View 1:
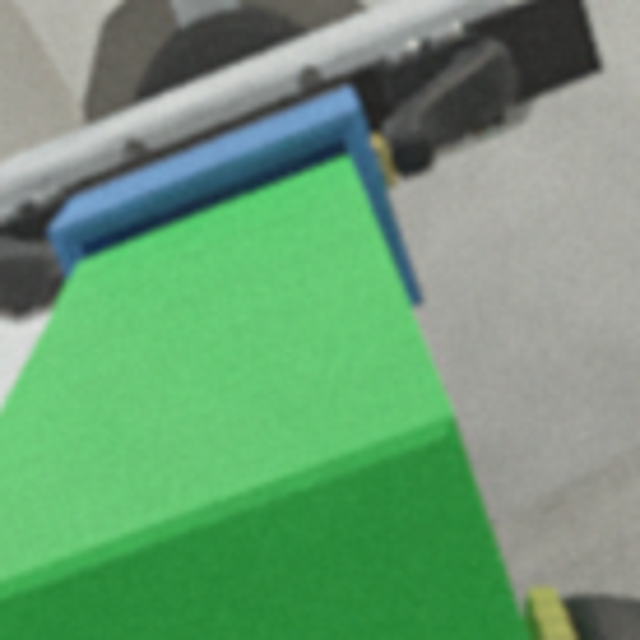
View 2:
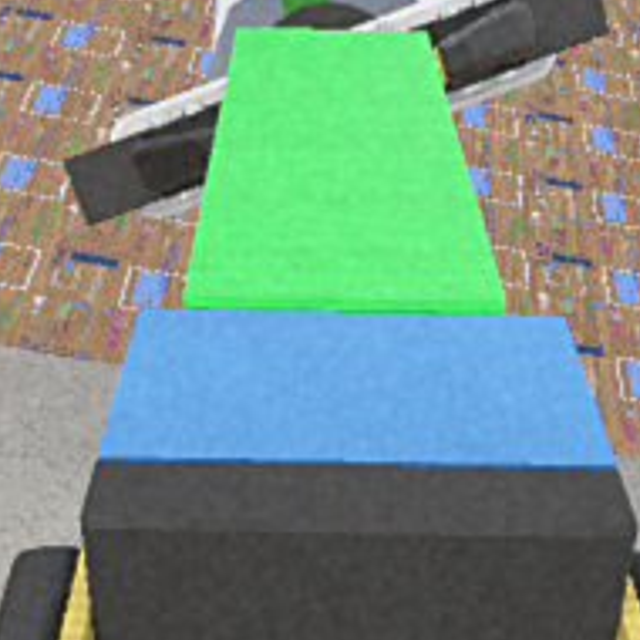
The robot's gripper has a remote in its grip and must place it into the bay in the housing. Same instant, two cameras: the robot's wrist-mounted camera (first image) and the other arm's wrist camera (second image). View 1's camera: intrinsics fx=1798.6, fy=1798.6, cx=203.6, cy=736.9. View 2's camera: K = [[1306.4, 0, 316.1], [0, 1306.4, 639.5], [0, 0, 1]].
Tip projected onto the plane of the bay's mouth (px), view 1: (240, 266)
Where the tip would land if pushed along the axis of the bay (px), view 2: (343, 428)

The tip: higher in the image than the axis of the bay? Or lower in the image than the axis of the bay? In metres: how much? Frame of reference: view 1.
Higher, 0.0002 m
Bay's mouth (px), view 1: (237, 267)
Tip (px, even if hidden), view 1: (239, 282)
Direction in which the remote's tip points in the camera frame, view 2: [0.00, 0.60, -0.80]
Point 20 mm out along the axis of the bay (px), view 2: (345, 348)
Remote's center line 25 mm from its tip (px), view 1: (236, 322)
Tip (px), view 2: (342, 380)
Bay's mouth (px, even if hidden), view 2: (347, 428)
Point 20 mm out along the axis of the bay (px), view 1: (234, 297)

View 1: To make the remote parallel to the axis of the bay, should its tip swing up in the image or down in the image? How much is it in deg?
0°

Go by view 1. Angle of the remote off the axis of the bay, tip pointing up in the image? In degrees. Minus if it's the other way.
0

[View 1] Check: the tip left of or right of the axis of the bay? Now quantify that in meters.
Right, 0.0004 m

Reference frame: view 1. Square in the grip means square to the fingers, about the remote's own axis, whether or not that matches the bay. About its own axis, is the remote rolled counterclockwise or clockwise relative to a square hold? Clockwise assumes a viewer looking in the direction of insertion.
Counterclockwise
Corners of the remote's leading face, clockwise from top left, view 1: (87, 266), (344, 164), (390, 297), (139, 393)
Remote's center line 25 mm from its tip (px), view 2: (339, 293)
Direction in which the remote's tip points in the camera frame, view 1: [0.03, -0.41, 0.91]
